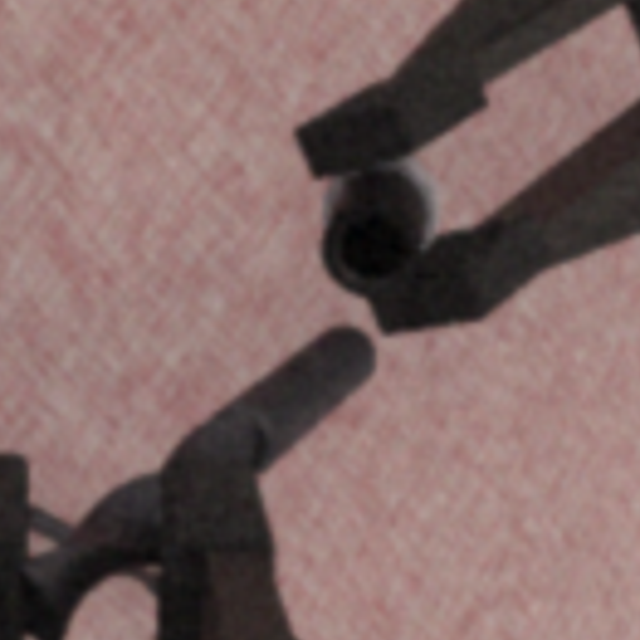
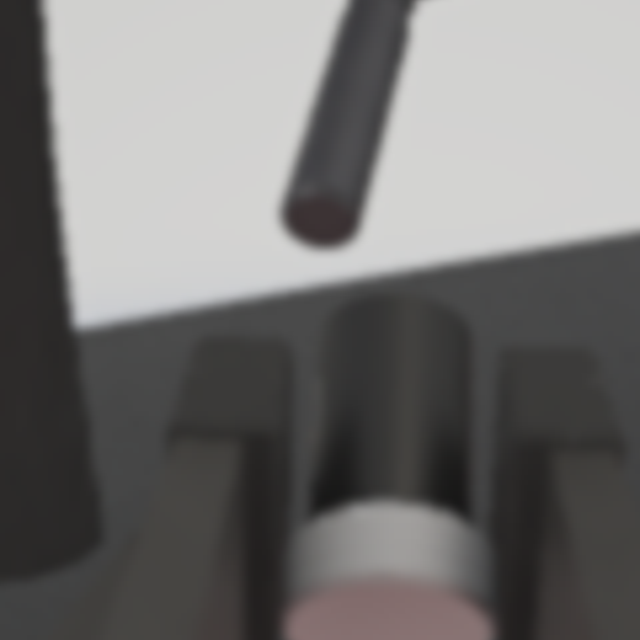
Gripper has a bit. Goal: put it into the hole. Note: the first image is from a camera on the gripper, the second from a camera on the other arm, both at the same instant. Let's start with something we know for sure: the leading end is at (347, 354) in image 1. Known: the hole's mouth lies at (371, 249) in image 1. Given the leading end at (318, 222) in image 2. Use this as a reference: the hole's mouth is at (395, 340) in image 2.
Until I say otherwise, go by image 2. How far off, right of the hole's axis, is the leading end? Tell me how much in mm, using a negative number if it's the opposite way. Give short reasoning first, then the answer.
Leading end at (318, 222), hole at (395, 340)
Gap along the axis ≈ 14.8 mm
Pushed straight in, it lands at (310, 372)
Its miss has a component of 83.5 px left
Scale that way ≈ 13.56 px/mm
Offset = 83.5 / 13.56 = 6.2 mm
Final answer: -6.2
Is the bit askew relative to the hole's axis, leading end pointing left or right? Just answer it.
left
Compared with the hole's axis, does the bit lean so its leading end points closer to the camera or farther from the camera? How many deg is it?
closer, 11°
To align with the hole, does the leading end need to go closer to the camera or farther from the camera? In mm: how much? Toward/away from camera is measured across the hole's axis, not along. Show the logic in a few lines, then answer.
Image 2: leading end at (318, 222), hole at (395, 340)
Image 1: leading end at (347, 354), hole at (371, 249)
Let g be the gap along the axis, d the offset away from image 2's camera, and s the offset to the right in image 2
s ≈ -6.2 mm
In image 2 it looks 9.2 mm out along the axis: 0.8 g - 0.6 d - 0.02 s = 9.2
In image 1 it looks 0.2 mm across the axis (right is positive): -0.8 d - 0.6 s = 0.2
Solving: g = 14.6 mm, d = 4.4 mm
Final answer: closer, 4.4 mm
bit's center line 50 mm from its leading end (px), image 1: (148, 517)
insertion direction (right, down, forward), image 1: [0.19, -0.41, 0.89]
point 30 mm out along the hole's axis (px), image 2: (401, 53)
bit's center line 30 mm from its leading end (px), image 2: (374, 27)
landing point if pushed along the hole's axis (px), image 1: (357, 314)
